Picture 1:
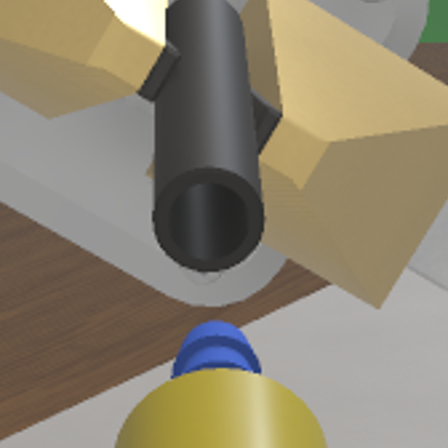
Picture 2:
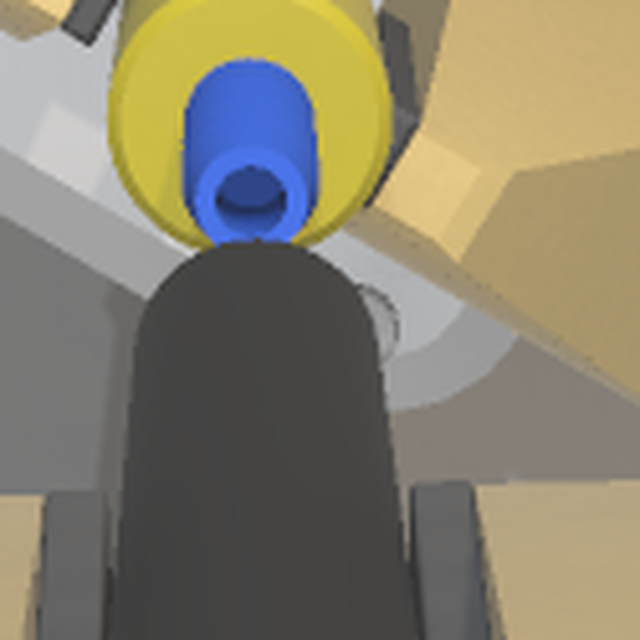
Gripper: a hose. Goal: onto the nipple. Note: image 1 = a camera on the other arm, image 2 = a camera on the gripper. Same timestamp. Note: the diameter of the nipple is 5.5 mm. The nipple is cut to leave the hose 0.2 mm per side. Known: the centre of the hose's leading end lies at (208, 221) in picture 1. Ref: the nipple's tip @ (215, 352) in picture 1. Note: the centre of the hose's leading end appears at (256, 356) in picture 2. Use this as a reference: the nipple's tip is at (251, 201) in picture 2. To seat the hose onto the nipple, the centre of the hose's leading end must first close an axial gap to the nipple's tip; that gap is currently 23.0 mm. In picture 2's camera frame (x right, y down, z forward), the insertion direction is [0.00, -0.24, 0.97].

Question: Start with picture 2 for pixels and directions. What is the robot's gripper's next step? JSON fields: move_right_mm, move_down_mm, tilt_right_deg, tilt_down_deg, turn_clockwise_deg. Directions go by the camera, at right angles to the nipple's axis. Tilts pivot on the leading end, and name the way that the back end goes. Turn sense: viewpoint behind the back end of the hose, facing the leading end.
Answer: {"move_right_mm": 0.0, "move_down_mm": 0.0, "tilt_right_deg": 0, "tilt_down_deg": 0, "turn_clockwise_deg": 0}
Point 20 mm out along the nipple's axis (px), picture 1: (210, 236)
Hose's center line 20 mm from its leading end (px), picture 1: (204, 133)
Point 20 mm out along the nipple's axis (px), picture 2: (254, 332)
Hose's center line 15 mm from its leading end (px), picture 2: (259, 488)
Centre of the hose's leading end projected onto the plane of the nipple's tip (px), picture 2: (252, 202)
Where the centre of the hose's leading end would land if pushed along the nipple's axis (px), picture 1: (214, 353)
